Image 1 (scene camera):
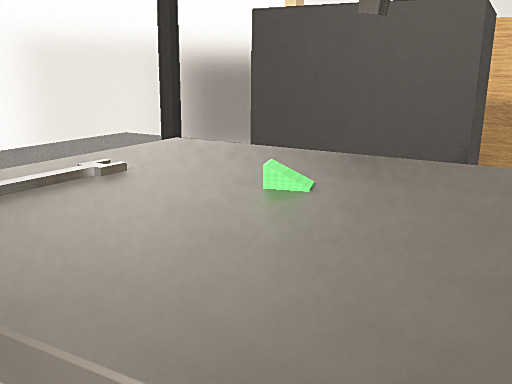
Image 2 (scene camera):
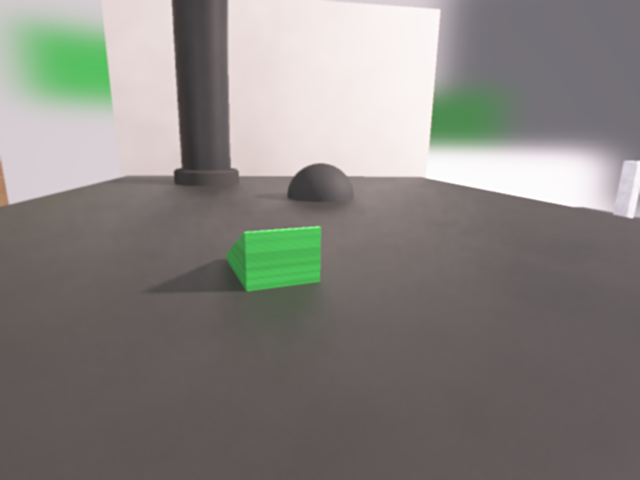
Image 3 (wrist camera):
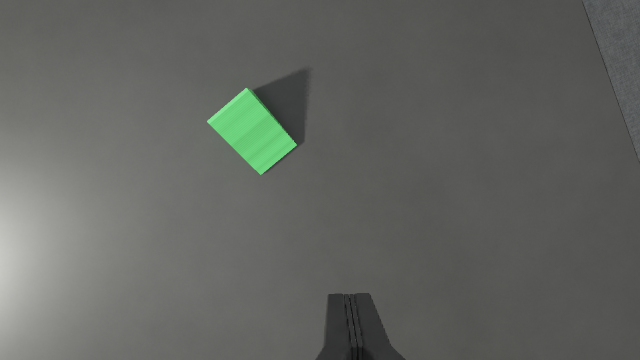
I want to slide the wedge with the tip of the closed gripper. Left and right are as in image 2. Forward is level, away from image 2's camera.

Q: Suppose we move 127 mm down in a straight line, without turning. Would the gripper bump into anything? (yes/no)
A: no
